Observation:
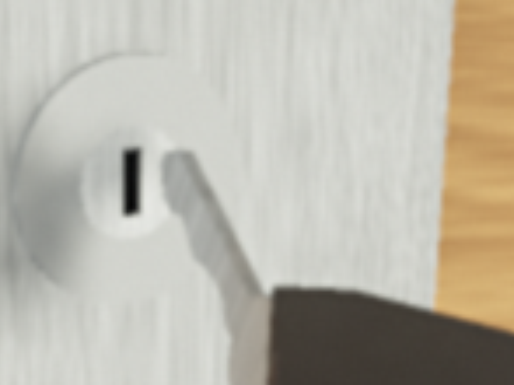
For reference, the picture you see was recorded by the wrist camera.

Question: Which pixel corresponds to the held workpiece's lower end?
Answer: [169, 156]
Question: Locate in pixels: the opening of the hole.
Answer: [131, 182]
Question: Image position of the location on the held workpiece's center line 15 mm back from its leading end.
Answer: [215, 251]
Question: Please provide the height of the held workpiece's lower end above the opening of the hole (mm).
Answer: 3.6
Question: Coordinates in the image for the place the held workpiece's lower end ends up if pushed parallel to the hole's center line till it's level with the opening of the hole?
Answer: [154, 151]
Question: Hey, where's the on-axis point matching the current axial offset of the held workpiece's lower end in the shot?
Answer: [146, 188]
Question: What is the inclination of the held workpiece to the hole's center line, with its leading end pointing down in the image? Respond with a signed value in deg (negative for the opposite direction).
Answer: -31.0
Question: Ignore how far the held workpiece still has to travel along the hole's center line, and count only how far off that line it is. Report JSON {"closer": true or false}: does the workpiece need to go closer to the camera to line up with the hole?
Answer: {"closer": true}
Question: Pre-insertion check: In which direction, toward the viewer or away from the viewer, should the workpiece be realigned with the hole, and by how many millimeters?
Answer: Toward the viewer, 1.2 mm
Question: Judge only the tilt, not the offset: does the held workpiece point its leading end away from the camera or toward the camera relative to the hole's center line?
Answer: toward
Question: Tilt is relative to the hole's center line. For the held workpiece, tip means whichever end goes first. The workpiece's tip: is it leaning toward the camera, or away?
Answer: toward
